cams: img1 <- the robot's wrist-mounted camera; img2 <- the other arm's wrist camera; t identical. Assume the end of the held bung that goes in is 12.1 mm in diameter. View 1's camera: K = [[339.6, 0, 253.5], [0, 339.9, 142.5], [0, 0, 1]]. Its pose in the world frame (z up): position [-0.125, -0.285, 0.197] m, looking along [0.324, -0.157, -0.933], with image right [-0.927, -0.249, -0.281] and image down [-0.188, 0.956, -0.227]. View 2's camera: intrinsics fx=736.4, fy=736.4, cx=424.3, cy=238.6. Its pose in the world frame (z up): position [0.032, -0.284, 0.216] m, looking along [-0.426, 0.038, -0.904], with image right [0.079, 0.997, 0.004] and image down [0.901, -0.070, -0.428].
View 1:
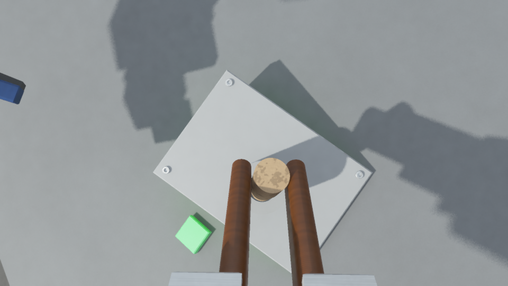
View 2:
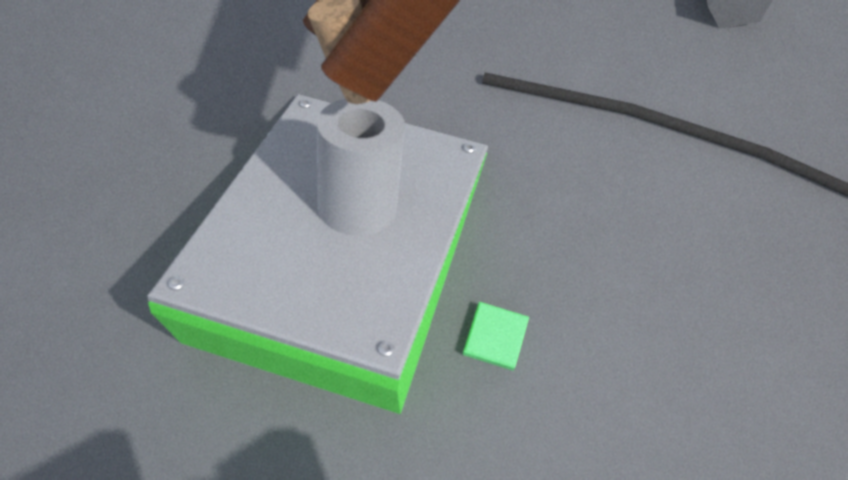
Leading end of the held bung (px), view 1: (262, 189)
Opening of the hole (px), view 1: (262, 187)
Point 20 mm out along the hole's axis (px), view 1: (262, 192)
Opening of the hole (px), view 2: (361, 123)
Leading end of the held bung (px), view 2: (363, 93)
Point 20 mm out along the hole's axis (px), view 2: (364, 60)
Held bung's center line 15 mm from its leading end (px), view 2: (346, 43)
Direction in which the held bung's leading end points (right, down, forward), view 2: [0.22, 0.69, 0.69]
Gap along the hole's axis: 10.0 mm
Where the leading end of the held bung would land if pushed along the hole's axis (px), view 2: (361, 123)
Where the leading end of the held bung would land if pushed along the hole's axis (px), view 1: (262, 187)
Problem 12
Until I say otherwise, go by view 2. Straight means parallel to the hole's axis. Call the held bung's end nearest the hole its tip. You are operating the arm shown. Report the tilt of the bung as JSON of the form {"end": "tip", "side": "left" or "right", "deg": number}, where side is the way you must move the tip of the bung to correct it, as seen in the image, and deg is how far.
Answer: {"end": "tip", "side": "left", "deg": 19}
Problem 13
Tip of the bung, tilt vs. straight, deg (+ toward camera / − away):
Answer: 2°
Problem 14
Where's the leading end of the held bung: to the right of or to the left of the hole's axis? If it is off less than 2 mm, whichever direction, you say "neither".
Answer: neither
